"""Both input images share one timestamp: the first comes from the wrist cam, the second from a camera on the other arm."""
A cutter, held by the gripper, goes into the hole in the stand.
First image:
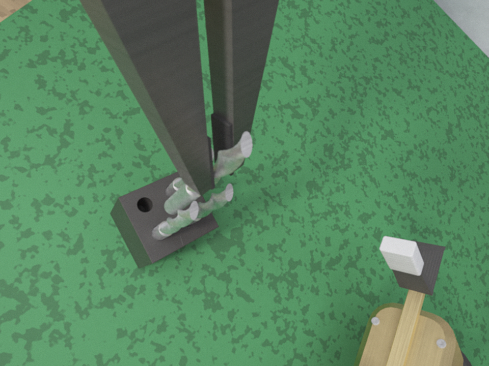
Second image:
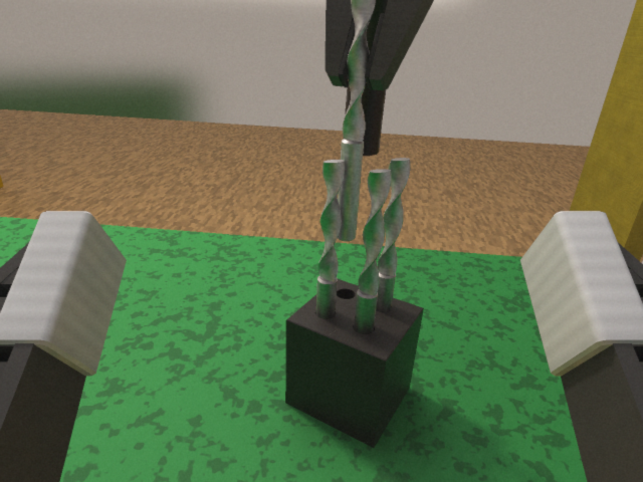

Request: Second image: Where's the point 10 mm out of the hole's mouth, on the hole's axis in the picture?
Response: (347, 277)
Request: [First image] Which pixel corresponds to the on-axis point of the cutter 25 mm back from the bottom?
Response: (184, 196)
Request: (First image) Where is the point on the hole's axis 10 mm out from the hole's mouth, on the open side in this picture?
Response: (147, 201)
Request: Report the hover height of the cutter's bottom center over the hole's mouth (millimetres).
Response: 37.2
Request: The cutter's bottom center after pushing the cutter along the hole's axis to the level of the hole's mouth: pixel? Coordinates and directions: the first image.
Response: (157, 218)
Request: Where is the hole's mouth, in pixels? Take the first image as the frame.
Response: (144, 204)
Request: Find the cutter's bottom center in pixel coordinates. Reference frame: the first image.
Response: (172, 206)
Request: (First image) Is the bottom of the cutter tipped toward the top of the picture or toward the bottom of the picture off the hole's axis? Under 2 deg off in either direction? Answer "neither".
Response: neither
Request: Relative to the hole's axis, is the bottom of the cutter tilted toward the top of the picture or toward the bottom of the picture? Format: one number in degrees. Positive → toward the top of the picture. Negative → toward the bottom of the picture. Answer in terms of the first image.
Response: 0
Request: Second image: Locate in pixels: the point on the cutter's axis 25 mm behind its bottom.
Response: (349, 184)
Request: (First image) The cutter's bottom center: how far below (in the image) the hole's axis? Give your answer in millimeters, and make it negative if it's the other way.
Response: 8.2
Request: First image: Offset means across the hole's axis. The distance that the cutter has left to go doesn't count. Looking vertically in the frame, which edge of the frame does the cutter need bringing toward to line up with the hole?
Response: The top edge
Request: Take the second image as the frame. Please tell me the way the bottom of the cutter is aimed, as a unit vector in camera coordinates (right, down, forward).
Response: [-0.04, 0.89, 0.46]
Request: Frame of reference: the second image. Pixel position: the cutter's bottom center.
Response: (345, 237)
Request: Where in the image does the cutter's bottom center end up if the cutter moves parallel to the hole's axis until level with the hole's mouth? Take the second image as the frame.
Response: (340, 306)
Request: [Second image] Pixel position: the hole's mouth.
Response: (345, 293)
